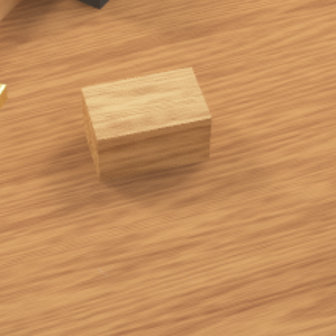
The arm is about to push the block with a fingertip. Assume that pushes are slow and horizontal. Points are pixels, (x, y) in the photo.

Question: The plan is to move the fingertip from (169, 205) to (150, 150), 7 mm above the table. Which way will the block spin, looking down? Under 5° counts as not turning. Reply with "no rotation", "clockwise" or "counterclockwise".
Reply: no rotation
